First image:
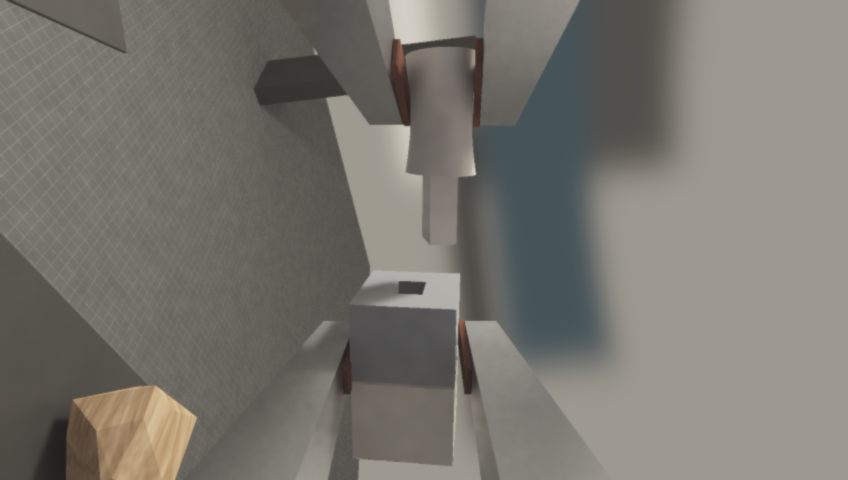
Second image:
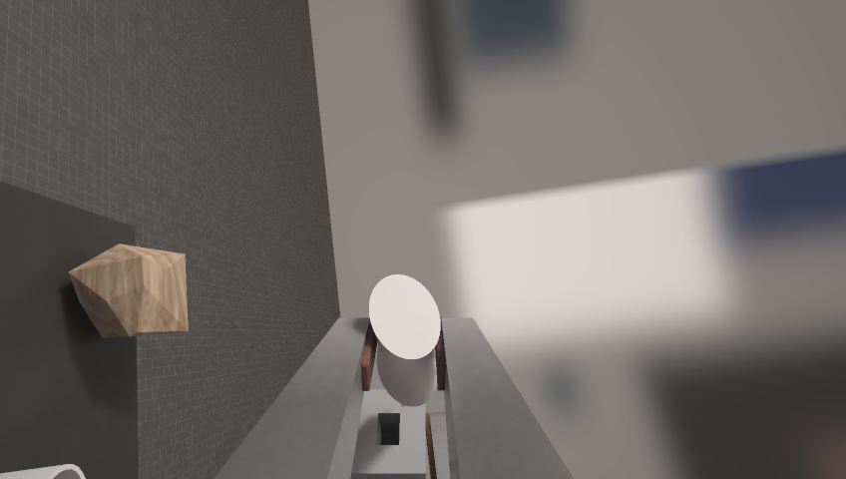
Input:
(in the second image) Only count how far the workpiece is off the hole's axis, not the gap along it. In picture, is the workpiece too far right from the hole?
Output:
Yes
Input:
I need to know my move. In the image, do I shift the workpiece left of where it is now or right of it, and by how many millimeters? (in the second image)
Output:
Left of it, 6.0 mm
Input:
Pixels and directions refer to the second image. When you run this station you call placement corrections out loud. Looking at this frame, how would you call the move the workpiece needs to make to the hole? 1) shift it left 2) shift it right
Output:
1
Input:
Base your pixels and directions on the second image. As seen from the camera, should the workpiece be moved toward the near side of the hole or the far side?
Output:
near
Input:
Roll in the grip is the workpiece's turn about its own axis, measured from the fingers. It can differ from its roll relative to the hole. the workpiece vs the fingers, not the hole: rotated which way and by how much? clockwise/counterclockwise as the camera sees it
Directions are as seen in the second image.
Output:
counterclockwise, 17°
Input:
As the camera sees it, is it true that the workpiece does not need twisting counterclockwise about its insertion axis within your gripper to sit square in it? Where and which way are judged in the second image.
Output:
Yes
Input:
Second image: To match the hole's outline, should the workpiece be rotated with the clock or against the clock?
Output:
with
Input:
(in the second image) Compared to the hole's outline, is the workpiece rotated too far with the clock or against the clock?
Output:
against
